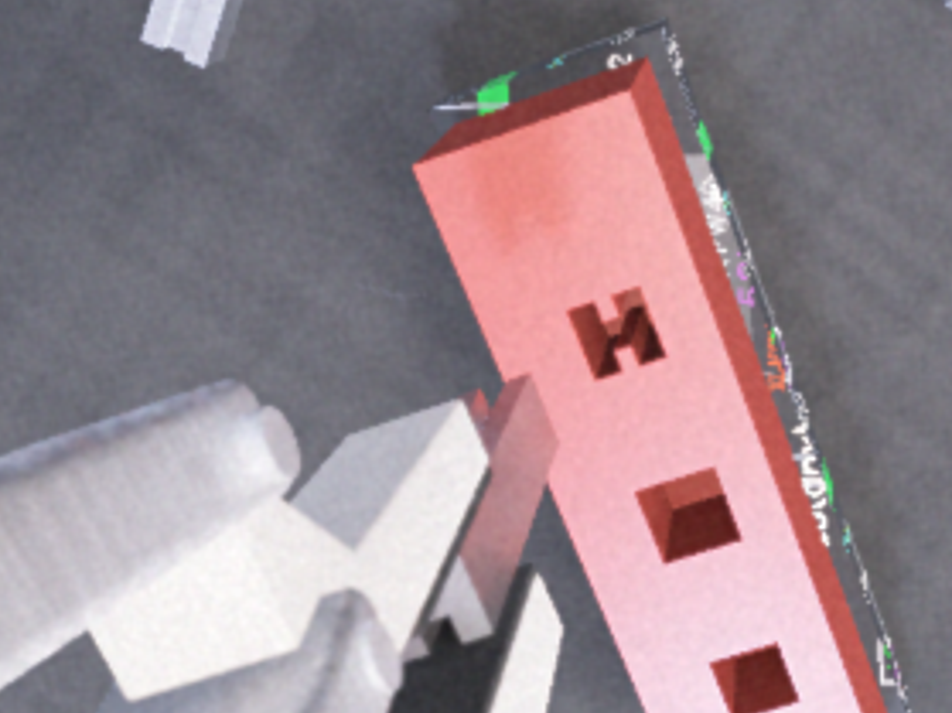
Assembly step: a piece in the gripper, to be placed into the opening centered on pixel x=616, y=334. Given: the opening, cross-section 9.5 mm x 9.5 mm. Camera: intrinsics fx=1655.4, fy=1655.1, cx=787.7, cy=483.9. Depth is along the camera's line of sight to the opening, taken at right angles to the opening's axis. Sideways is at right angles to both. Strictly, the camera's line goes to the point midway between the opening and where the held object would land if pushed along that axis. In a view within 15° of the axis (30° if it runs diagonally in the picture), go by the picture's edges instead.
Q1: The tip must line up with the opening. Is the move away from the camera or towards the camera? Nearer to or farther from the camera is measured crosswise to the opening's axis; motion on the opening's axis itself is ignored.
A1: towards

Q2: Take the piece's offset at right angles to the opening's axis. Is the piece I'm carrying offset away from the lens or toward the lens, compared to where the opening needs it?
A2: It's offset away from the lens.

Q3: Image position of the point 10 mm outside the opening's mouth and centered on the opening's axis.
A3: (608, 359)

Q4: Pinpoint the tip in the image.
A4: (508, 419)

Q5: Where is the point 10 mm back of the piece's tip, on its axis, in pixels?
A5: (495, 449)

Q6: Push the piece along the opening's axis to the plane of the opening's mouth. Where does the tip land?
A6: (537, 355)

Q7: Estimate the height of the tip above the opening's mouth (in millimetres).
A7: 22.9 mm

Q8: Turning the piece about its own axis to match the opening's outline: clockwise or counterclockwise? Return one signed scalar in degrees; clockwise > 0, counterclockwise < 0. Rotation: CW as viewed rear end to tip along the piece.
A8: 0

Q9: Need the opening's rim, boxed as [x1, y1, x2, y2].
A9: [569, 289, 663, 378]

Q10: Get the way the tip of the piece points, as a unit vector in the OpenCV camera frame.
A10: [-0.02, -0.35, 0.94]
